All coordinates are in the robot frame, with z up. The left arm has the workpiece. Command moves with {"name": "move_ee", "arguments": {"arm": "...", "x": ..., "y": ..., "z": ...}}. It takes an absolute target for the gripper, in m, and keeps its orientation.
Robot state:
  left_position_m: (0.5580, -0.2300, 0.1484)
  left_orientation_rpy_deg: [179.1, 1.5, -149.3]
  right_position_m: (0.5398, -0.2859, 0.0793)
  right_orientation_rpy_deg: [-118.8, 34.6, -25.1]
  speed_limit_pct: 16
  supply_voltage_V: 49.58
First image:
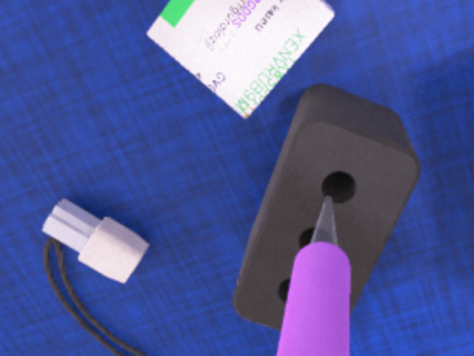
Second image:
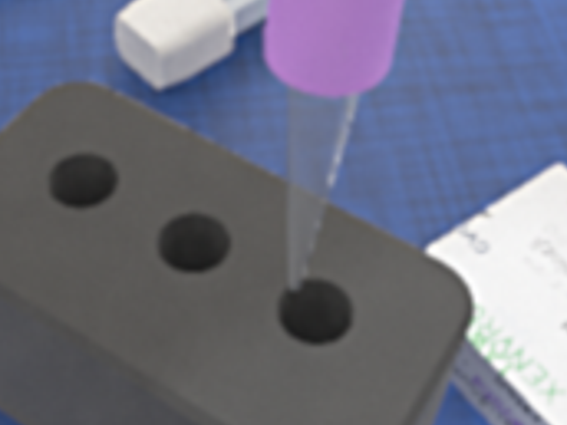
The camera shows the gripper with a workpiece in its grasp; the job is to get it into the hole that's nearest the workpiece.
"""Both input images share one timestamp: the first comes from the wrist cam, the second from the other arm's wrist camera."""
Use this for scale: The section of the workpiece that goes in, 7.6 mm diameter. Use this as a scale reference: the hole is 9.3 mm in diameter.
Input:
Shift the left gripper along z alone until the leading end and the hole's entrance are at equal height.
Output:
{"name": "move_ee", "arguments": {"arm": "left", "x": 0.5580, "y": -0.2300, "z": 0.1480}}
